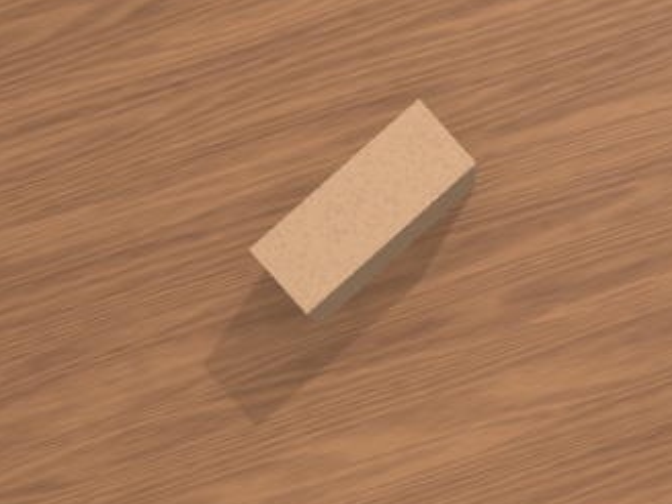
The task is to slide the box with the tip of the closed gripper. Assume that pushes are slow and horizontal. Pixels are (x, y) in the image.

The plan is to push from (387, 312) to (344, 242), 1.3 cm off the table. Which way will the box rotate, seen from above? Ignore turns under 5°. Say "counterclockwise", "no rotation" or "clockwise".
clockwise

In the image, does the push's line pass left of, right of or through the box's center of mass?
Left of it

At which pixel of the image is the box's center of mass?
(367, 216)

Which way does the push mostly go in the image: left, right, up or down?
up
